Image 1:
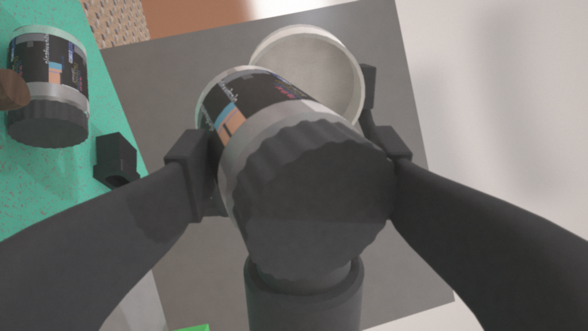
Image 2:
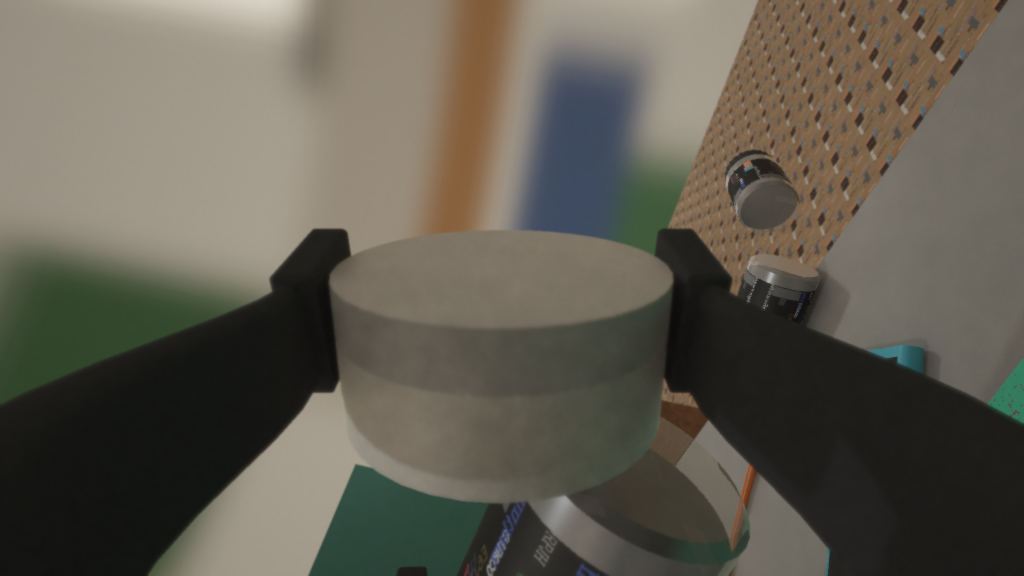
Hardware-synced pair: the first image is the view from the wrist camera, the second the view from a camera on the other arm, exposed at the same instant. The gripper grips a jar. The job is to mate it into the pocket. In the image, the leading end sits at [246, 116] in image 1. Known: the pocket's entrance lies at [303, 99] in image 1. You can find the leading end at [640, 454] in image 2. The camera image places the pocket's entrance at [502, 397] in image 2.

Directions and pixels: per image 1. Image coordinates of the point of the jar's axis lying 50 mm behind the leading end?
[296, 177]
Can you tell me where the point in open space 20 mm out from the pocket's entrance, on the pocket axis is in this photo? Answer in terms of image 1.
[307, 117]
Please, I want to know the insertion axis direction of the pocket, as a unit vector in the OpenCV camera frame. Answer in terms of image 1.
[-0.05, -0.53, 0.85]
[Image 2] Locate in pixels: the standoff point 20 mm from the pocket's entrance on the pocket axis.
[503, 493]
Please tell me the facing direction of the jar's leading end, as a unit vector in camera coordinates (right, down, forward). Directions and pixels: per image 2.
[0.35, -0.88, -0.31]
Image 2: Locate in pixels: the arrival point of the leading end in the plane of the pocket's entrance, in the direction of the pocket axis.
[644, 407]
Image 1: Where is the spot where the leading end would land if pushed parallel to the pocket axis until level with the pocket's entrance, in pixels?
[248, 107]
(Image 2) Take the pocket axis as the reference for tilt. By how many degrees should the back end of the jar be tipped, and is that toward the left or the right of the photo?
20.5°, toward the right.
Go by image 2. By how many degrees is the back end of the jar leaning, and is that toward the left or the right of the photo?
20.5°, toward the left.
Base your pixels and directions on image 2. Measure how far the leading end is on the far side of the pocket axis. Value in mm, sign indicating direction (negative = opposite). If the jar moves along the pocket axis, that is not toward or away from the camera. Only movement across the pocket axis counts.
-0.1
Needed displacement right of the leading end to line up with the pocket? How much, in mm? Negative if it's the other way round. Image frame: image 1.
+23.7
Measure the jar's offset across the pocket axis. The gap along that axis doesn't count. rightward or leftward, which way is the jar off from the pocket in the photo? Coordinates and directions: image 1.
leftward
